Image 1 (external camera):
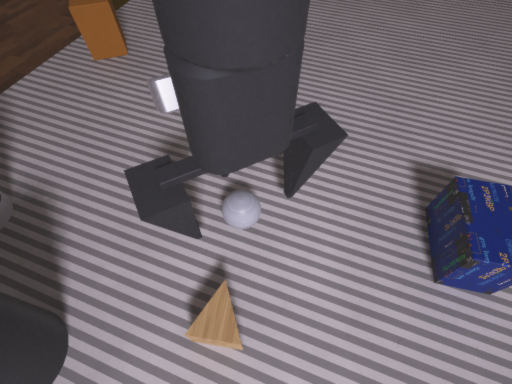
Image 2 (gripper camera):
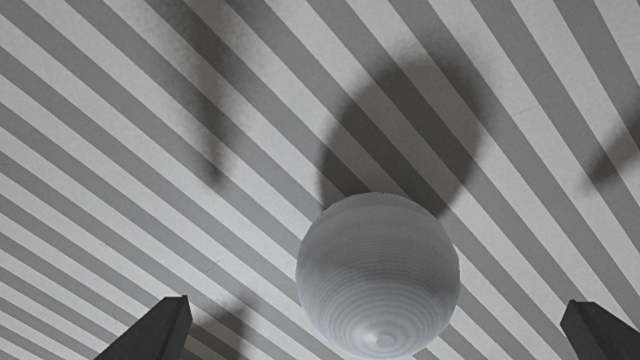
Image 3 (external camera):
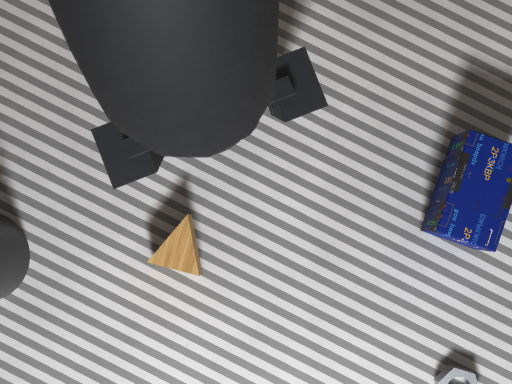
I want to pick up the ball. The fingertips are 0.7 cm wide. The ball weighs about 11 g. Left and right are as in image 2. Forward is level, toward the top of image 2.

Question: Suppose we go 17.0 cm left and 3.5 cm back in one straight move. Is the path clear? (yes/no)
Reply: no
